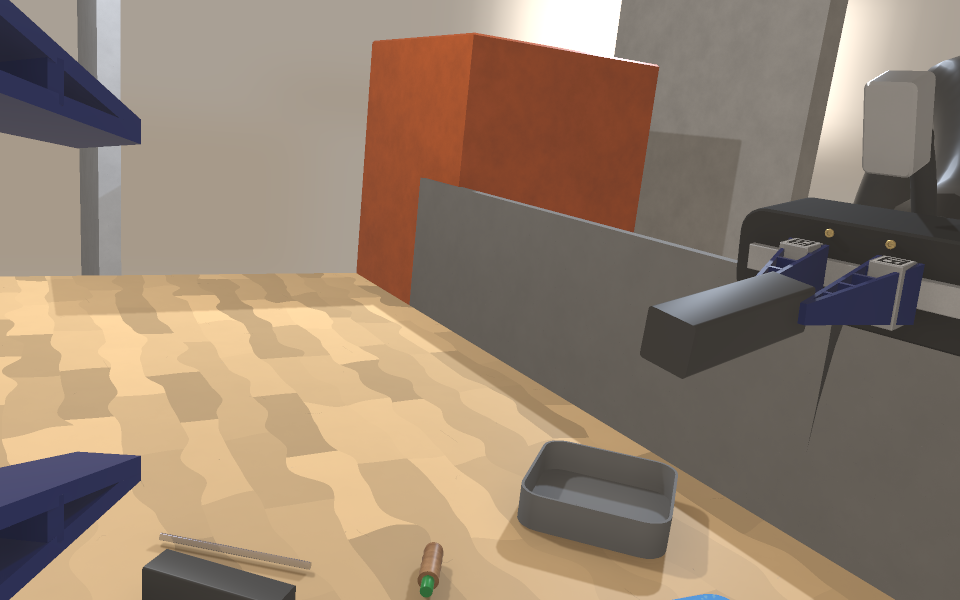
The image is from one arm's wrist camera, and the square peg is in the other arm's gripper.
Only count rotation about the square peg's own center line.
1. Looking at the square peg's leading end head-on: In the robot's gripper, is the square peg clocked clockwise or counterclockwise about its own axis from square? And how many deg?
Clockwise, 7°
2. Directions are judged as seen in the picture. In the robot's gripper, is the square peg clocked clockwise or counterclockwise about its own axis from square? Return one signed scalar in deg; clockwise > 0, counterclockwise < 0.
7
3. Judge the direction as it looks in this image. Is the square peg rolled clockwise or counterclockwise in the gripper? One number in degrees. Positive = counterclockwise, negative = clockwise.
-7
